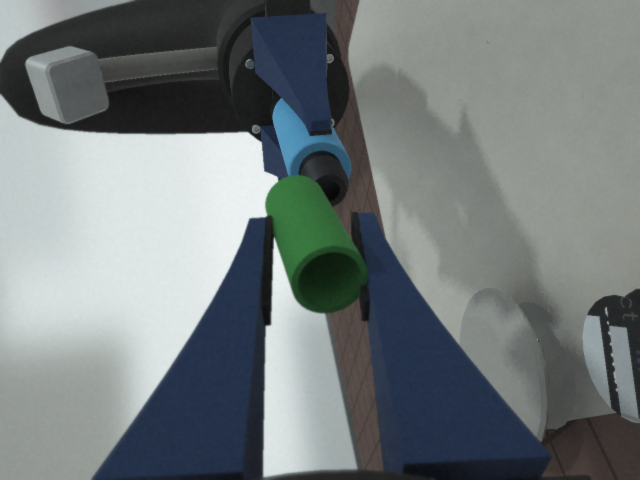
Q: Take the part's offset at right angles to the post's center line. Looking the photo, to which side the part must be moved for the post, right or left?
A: Right

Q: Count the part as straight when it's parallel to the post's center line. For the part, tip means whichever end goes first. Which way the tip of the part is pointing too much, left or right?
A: It points too much to the left.

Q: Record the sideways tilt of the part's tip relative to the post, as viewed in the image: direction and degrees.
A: Left, 4°

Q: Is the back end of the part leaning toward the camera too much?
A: Yes

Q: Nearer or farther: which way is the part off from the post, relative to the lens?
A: Nearer
